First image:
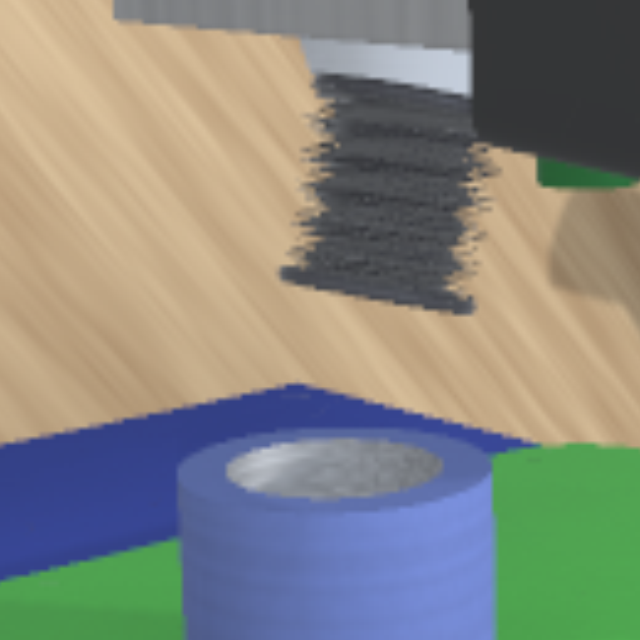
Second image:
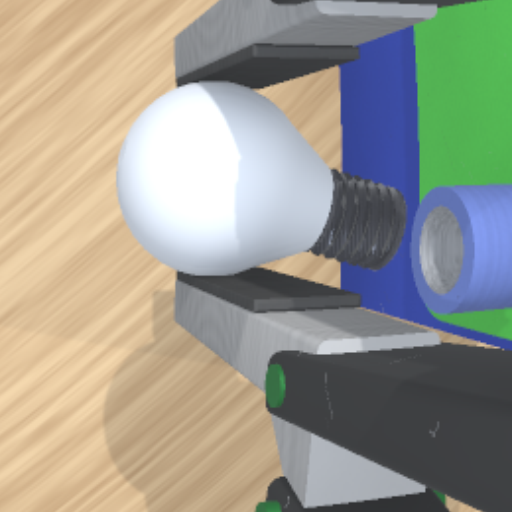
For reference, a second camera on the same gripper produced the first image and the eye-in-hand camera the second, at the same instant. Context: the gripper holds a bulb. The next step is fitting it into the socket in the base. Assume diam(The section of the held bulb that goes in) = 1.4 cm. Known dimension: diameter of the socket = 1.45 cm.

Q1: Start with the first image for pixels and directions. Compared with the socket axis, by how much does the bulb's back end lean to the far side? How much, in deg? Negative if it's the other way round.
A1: +10.4
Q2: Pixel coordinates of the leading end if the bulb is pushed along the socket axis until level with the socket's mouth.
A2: [379, 457]
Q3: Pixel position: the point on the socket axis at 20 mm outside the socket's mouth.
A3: [326, 171]
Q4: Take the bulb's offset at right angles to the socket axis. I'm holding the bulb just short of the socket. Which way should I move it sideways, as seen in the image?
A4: Left.
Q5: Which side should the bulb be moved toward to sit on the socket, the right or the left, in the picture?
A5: left
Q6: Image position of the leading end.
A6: [375, 298]
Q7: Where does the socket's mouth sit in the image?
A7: [334, 467]
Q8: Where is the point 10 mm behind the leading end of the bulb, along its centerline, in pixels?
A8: [402, 151]
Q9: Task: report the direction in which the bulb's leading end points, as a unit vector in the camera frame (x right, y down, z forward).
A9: [-0.18, 0.97, -0.16]
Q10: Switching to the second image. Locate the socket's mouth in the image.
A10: [440, 250]
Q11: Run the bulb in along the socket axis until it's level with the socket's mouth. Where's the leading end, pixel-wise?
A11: [441, 227]
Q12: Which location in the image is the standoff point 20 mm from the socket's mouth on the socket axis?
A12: [336, 255]
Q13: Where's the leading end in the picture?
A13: [385, 229]
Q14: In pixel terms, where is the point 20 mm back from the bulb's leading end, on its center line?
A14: [278, 198]
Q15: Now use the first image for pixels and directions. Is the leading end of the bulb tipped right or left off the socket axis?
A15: Left
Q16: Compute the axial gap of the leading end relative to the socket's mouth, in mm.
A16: 11.0
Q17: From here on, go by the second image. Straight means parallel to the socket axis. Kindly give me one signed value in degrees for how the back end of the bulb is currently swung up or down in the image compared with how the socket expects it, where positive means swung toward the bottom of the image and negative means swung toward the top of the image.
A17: -15.8°
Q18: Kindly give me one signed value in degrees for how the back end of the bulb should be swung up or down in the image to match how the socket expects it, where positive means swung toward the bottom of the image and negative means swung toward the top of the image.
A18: +15.8°
